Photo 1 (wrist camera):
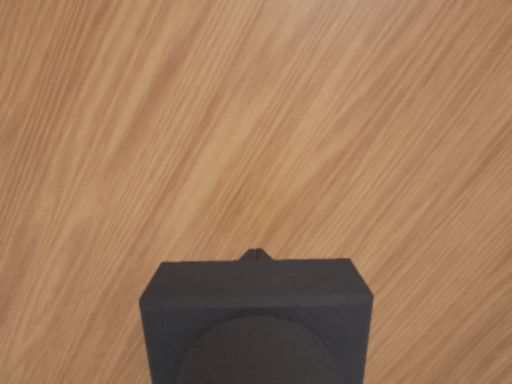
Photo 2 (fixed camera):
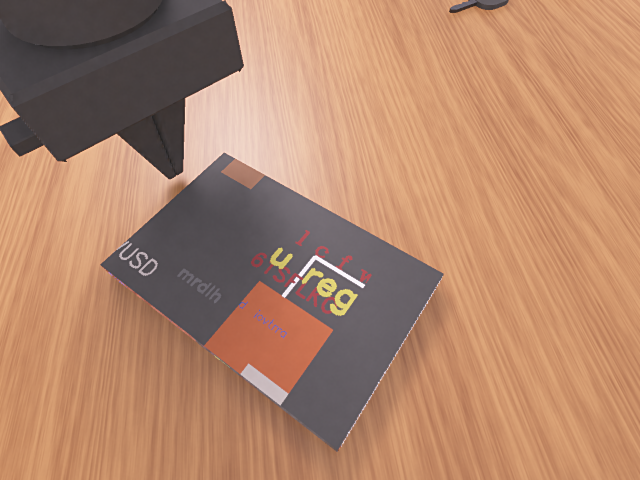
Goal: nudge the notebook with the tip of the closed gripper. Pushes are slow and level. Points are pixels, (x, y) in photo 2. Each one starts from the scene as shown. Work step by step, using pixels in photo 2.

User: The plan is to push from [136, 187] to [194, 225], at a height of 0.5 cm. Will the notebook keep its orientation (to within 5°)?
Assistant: Center of mass: [270, 274]
The line of the push goes through the center of mass.
That leaves almost no lever to turn it.
Answer: Yes

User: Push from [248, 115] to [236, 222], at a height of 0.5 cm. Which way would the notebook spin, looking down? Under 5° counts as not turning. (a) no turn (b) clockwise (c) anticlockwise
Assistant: Center of mass: [270, 274]
Looking along the push, its line passes 1.8 cm right of the center of mass.
Pushing on the right turns it counterclockwise.
Answer: c

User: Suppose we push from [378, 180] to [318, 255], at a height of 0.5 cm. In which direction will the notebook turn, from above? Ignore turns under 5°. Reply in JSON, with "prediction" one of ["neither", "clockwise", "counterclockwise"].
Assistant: Center of mass: [270, 274]
Looking along the push, its line passes 1.2 cm left of the center of mass.
Pushing on the left turns it clockwise.
Answer: {"prediction": "clockwise"}

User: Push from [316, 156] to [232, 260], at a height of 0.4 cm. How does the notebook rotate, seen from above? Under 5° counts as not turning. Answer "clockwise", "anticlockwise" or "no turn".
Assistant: Center of mass: [270, 274]
Looking along the push, its line passes 2.0 cm right of the center of mass.
Pushing on the right turns it counterclockwise.
Answer: anticlockwise

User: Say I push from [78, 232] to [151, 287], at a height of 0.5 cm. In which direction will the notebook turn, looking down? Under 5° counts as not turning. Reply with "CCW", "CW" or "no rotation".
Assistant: Center of mass: [270, 274]
Looking along the push, its line passes 3.5 cm right of the center of mass.
Pushing on the right turns it counterclockwise.
Answer: CCW
